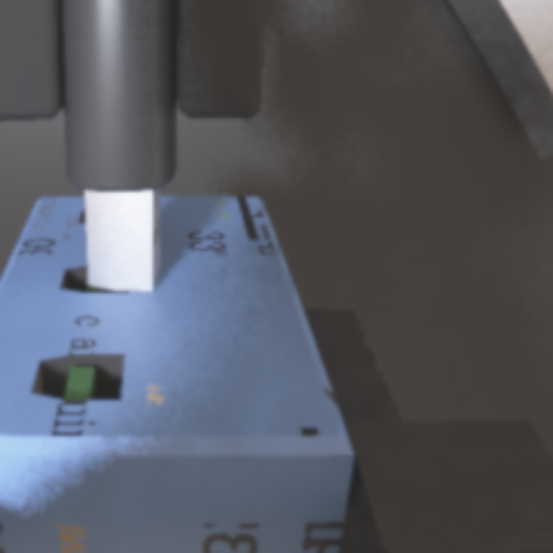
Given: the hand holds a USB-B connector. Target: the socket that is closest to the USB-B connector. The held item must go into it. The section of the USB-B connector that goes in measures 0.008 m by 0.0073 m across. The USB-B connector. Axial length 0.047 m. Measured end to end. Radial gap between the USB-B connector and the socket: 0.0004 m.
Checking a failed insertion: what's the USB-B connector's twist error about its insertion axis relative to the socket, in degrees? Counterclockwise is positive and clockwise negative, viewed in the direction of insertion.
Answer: -6°
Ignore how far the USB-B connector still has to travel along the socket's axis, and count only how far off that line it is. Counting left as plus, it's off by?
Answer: -3.2 mm
